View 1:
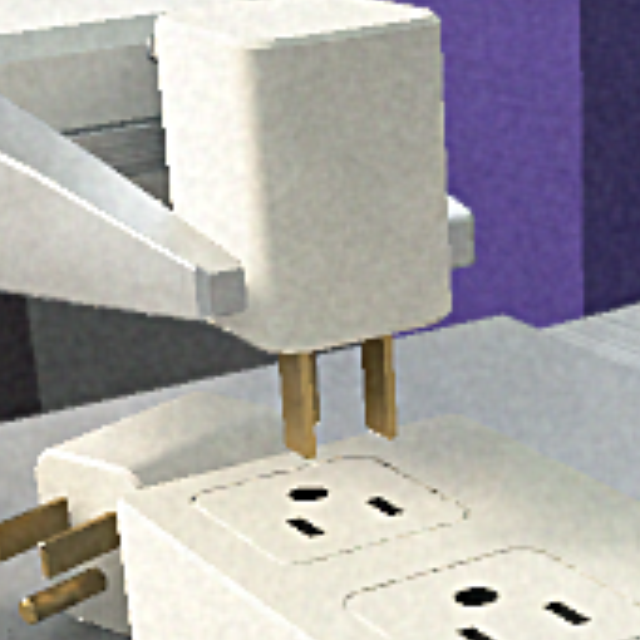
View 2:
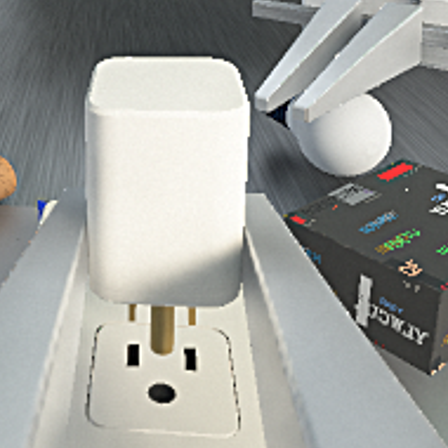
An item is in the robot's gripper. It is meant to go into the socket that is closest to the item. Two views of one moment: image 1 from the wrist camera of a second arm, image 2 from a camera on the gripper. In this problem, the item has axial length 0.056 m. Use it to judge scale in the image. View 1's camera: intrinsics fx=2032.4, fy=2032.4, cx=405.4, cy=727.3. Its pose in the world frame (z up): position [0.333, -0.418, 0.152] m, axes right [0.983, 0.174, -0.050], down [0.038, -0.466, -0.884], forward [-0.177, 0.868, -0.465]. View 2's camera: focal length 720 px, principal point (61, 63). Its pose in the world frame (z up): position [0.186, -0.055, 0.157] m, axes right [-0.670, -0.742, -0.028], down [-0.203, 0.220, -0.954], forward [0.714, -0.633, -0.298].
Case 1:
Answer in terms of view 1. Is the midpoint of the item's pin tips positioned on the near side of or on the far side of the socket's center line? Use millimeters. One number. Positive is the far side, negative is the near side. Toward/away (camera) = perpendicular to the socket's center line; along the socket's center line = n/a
0
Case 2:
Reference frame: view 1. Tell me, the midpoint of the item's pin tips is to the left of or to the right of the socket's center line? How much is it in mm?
0 mm
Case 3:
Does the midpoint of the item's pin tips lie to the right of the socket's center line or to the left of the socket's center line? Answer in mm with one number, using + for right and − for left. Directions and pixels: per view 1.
0
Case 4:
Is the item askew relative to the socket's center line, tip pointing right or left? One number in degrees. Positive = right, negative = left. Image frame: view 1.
0
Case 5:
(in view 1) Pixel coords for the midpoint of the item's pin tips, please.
(324, 433)
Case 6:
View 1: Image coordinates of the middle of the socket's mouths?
(327, 506)
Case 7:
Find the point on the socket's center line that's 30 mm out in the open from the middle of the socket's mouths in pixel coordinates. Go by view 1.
(312, 298)
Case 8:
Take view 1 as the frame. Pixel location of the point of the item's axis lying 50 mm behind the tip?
(297, 62)
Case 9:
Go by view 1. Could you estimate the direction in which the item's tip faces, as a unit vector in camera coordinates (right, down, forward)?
[0.05, 0.88, 0.47]
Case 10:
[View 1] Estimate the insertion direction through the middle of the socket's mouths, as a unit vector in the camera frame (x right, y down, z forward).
[0.05, 0.88, 0.46]
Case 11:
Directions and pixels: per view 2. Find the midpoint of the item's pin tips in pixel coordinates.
(161, 330)
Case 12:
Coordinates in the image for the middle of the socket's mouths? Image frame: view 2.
(161, 373)
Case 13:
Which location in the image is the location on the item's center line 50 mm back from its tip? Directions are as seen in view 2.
(165, 110)
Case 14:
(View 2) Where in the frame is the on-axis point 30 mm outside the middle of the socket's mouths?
(163, 251)
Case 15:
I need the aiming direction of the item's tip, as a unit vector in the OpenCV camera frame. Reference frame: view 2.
[0.03, 0.95, 0.30]
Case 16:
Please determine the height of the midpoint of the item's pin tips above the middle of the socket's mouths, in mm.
11 mm
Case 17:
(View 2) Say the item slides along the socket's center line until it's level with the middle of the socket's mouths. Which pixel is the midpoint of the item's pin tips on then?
(161, 372)
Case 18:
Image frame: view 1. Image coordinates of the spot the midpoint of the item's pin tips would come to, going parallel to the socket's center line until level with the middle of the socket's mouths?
(329, 506)
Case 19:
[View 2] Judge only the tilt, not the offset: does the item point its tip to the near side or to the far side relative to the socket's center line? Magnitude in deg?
0°
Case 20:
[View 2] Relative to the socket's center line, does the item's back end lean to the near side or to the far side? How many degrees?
0°
